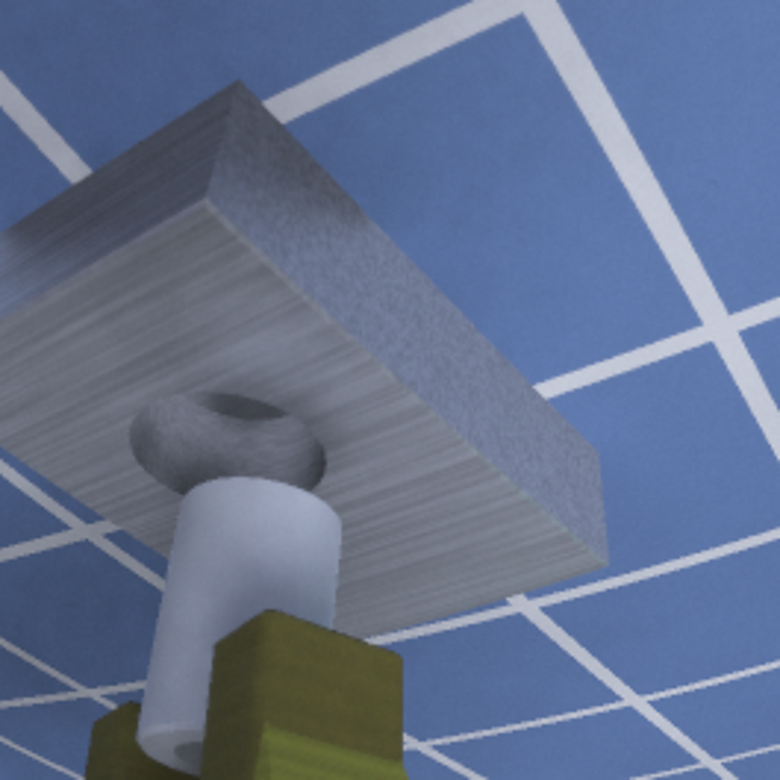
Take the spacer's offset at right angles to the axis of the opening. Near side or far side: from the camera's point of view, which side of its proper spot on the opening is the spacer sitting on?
Far side

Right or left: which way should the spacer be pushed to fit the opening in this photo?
It should be pushed to the left.

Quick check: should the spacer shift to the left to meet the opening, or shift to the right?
It should shift to the left.

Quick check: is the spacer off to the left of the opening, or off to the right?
It's off to the right.
